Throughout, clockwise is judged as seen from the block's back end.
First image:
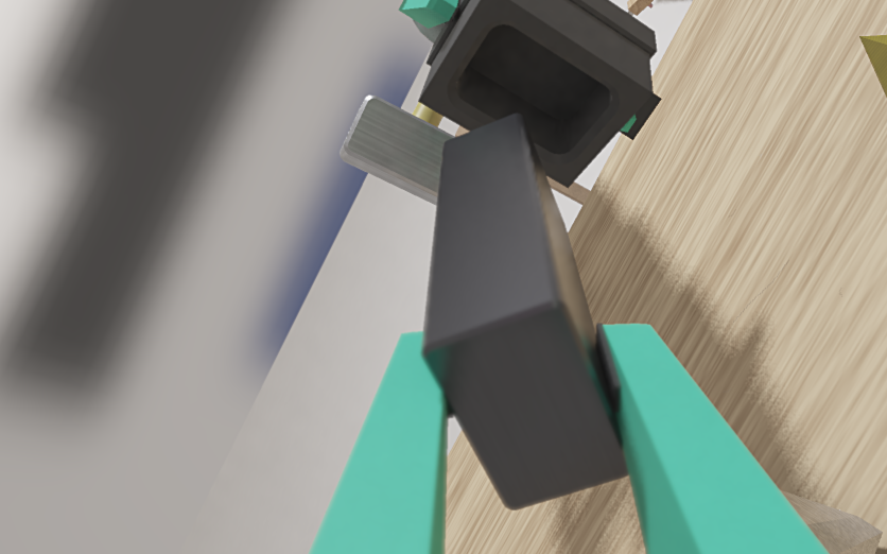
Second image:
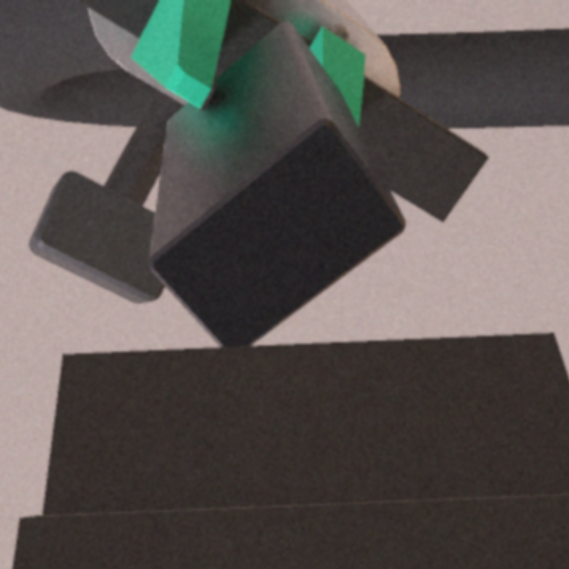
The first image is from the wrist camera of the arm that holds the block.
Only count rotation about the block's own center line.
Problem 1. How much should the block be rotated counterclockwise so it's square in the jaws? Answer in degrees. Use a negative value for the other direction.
-21
